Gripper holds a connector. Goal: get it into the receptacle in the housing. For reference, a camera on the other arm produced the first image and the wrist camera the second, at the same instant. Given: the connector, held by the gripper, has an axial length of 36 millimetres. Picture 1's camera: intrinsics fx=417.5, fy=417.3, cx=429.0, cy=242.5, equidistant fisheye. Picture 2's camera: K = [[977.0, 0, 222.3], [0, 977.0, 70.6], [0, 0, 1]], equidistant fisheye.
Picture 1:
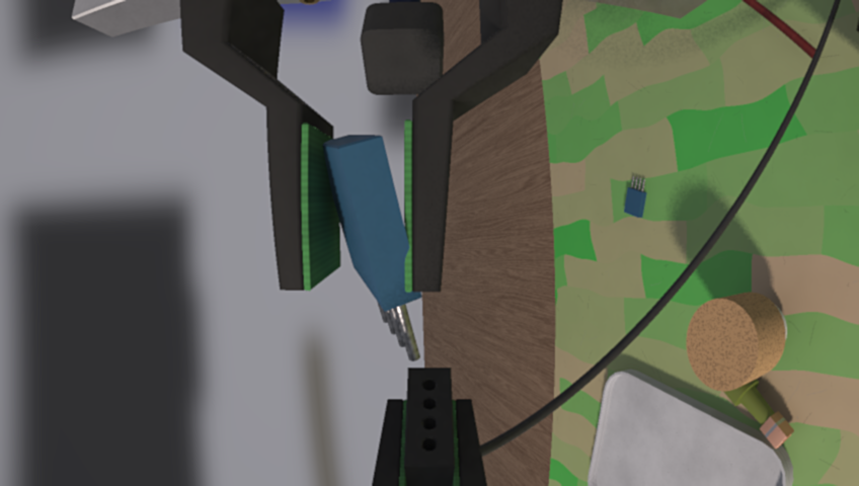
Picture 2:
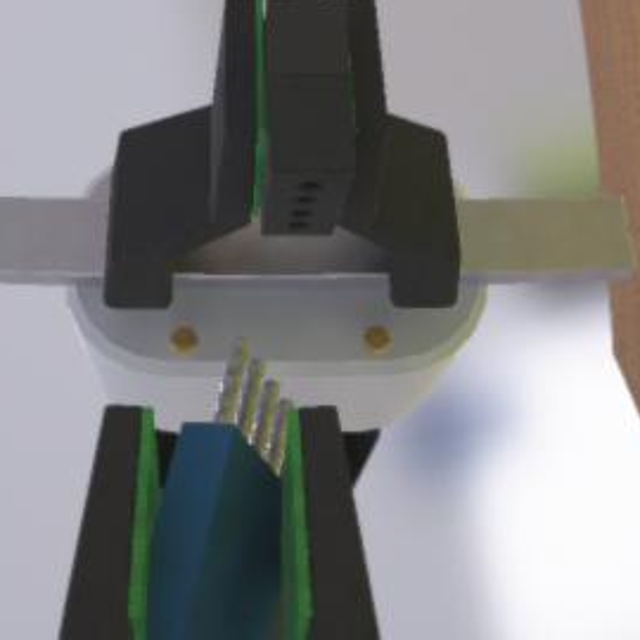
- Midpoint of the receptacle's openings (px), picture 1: (429, 413)
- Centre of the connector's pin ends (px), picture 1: (400, 337)
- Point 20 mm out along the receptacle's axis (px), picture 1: (429, 359)
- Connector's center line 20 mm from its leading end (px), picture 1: (370, 236)
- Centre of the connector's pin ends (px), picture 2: (265, 373)
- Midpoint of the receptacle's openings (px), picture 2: (304, 207)
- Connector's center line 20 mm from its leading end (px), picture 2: (229, 530)
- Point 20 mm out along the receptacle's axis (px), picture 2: (307, 361)
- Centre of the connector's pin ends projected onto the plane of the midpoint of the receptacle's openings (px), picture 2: (263, 198)
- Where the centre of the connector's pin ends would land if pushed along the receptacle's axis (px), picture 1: (405, 399)
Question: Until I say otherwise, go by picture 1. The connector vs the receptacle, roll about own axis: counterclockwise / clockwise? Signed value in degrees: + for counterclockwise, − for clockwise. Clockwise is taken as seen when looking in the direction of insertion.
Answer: 24
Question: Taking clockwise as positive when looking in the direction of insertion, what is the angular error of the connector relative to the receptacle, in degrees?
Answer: -24°
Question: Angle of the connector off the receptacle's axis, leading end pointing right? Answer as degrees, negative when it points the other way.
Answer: 11
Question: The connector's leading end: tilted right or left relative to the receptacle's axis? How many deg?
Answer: 11 degrees right
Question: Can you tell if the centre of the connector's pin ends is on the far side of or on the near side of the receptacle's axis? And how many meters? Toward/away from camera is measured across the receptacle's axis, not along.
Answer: 0.0036 m to the far side
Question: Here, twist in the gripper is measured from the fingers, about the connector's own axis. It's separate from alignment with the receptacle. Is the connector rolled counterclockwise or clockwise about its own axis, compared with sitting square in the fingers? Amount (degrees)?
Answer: 23 degrees counterclockwise
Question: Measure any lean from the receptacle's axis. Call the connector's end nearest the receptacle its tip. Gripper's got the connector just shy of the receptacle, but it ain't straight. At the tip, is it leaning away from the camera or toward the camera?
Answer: Toward
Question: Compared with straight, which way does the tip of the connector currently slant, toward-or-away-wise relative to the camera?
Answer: Toward the camera
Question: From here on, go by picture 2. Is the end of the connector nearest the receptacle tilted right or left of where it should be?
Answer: right
